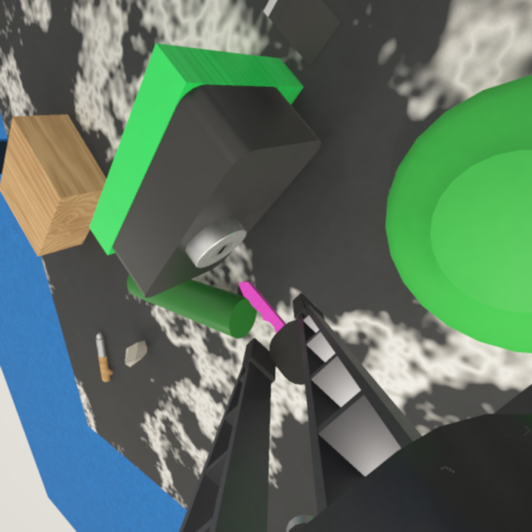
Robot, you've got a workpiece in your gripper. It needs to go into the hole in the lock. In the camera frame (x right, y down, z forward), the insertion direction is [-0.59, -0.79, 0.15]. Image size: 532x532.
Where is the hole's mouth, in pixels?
[222, 249]

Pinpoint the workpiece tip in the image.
[241, 282]

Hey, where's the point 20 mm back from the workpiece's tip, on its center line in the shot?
[267, 313]

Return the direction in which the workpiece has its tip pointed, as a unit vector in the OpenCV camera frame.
[-0.63, -0.71, 0.31]

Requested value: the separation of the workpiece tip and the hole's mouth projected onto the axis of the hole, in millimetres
18

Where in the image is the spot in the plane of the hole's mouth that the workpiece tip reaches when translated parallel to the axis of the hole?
[220, 253]

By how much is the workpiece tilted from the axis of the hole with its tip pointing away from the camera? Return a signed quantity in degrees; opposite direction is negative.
9.9

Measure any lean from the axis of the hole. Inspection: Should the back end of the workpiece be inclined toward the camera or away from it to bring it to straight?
The back end should be inclined 9.9° away from the camera.

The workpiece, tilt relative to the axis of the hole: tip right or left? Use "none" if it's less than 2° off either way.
left

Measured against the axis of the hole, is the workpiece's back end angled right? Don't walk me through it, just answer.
yes

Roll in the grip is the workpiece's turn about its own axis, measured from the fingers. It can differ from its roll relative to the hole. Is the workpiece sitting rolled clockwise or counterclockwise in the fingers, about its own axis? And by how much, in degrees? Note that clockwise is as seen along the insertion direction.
Unclear from this view: somewhere between 1.0° counterclockwise and 34.0° counterclockwise. A closer look or another angle would help.

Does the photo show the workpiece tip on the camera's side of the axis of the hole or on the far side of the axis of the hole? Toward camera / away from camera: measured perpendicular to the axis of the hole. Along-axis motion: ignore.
far side

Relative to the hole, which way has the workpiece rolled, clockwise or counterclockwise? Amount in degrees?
Hard to tell from this view: somewhere between 27.0° clockwise and 6.0° counterclockwise. I'd look again from closer, or from another side.
